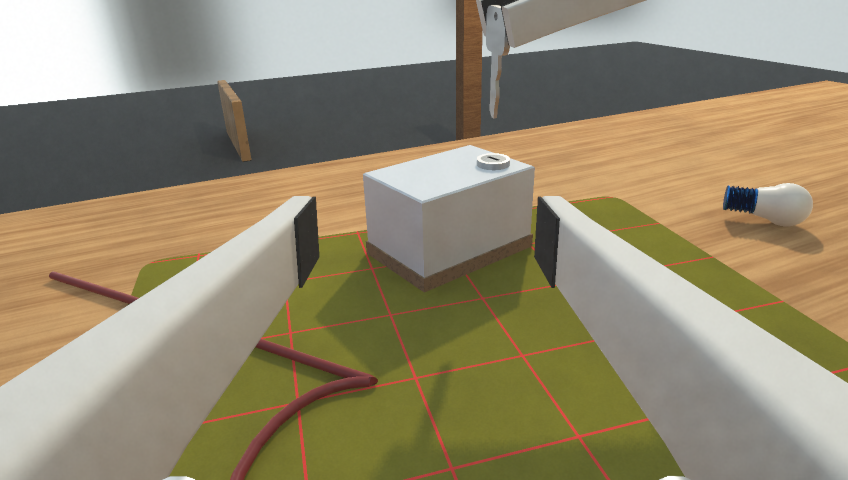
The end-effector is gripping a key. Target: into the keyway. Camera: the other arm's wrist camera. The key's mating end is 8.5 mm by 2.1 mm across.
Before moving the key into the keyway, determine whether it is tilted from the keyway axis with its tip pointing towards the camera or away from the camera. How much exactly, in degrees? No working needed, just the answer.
3.1° away

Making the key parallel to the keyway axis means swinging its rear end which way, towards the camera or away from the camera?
away

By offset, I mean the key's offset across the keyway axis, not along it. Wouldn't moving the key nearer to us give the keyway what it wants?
No

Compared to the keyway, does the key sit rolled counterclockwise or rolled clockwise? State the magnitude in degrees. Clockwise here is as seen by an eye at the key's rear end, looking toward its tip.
Can't tell exactly from this view: somewhere between 42.0° clockwise and 12.0° clockwise. A closer look or another angle would help.
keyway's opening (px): (493, 158)
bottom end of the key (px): (494, 117)
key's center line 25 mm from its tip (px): (496, 70)
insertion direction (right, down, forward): [0.02, 0.90, 0.45]
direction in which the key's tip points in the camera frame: [0.02, 0.87, 0.49]
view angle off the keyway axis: 71.5°
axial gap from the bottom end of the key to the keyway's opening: 24.8 mm
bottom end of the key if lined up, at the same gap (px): (494, 115)
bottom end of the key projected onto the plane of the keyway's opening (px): (493, 161)
